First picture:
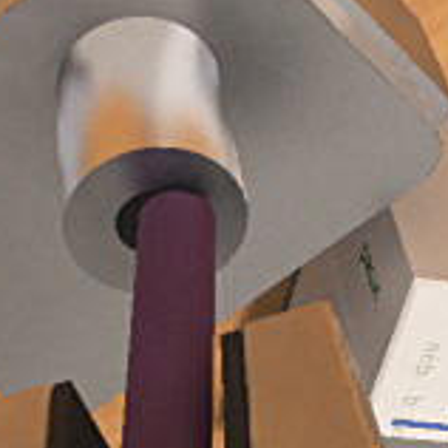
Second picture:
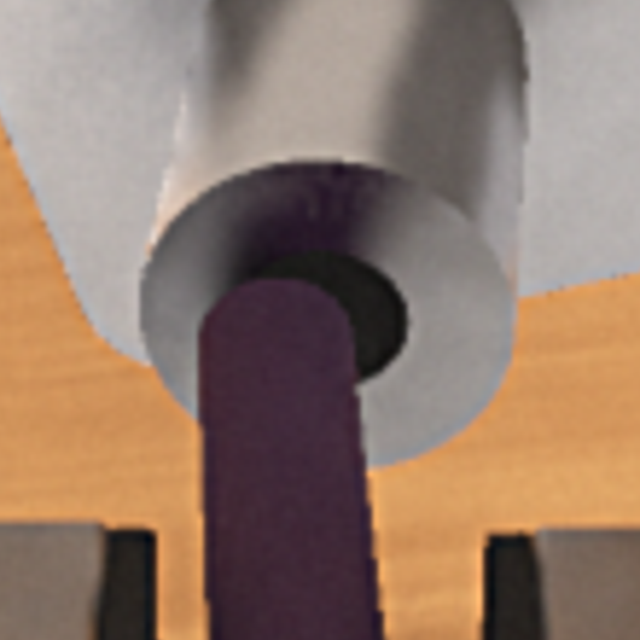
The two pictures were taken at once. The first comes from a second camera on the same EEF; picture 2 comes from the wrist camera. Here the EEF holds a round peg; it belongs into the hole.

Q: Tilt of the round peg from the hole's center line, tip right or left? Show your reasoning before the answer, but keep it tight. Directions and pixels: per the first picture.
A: Tip at (177, 221)
20 mm back along its center line: (170, 363)
If it were straight, that would be at (198, 354)
The difference has a component of 28.3 px left
At about 10.68 px/mm, that's 28.3 / 10.68 = 2.6 mm
Its back end leans asin(2.6 / 20) = 7° that way, so its tip points right
Final answer: Right
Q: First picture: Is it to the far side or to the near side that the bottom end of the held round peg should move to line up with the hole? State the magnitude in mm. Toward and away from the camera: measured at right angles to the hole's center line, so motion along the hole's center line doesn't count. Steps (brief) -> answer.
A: The first picture: tip at (177, 221), hole at (155, 222)
The second picture: tip at (274, 342), hole at (326, 319)
Let g be the gap along the axis, d the offset away from the first picture's camera, and s the offset to the right in the first picture
s ≈ 2.3 mm
In the first picture it looks 0.1 mm out along the axis: 0.63 g + 0.78 d - 0.01 s = 0.1
In the second picture it looks 1.5 mm out along the axis: 0.58 g - 0.8 d - 0.13 s = 1.5
Solving: g = 1.6 mm, d = -1.1 mm
Final answer: 1.1 mm to the far side
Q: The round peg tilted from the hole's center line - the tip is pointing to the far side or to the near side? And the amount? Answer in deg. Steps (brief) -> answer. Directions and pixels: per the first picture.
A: If it were straight, the round peg would be seen about 39° from end-on
It's seen about 41° from end-on
Its back end leans 41 - 39 = 2° to the far side, so its tip points to the near side
Final answer: 2° to the near side
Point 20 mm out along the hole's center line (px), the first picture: (173, 354)
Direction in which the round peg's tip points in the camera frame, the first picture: [0.06, -0.56, 0.83]
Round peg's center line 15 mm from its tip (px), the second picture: (288, 529)
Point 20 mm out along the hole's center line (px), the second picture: (290, 570)
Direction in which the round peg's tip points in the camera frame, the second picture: [-0.04, -0.45, 0.89]
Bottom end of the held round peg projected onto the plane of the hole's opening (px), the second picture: (277, 324)
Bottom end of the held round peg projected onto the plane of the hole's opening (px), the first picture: (176, 211)
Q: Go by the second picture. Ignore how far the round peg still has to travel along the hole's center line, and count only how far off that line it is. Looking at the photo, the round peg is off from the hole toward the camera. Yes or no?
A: No
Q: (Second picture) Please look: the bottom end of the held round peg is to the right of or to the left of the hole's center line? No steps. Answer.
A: Left
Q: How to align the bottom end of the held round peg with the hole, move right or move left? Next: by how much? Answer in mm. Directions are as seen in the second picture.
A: 2.5 mm right
